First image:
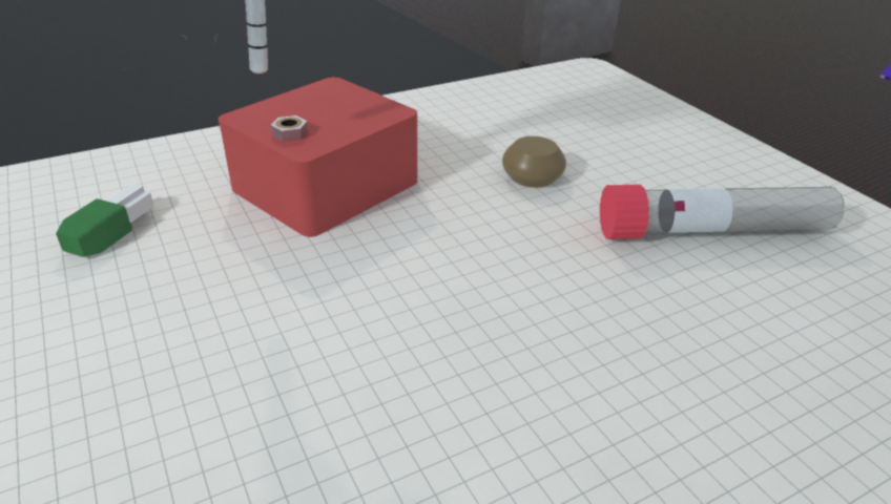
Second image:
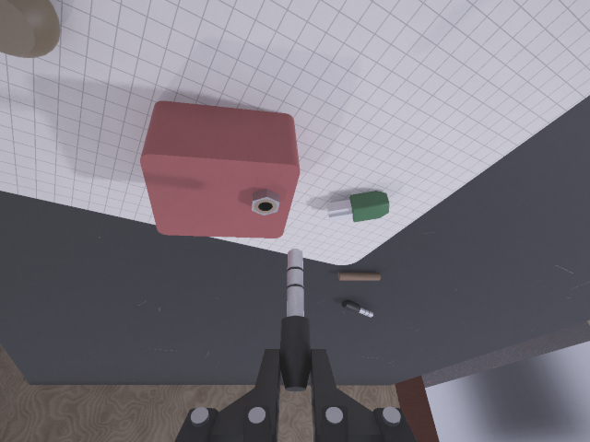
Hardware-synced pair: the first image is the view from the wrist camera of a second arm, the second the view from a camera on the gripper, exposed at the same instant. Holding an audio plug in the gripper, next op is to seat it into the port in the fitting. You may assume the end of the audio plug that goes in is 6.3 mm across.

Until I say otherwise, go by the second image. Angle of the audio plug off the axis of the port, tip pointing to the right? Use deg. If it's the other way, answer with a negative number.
4

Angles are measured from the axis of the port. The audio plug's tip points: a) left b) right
b

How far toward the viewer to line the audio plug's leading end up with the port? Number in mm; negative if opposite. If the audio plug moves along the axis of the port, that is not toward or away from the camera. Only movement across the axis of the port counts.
-0.3

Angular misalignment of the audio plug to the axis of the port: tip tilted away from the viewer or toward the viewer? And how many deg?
away, 2°

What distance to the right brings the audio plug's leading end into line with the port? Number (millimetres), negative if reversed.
-11.7
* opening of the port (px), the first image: (288, 123)
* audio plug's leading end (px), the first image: (259, 71)
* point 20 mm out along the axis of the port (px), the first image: (282, 73)
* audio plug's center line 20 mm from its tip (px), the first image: (255, 14)
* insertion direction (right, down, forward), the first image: [-0.02, 0.81, 0.59]
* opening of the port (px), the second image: (265, 206)
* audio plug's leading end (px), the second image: (295, 251)
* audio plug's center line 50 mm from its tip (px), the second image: (295, 380)
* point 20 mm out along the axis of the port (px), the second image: (266, 243)
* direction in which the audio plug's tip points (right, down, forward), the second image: [0.00, -0.79, 0.61]
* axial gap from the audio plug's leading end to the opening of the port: 24.8 mm
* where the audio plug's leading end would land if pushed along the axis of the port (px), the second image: (291, 204)
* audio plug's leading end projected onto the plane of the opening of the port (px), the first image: (268, 134)
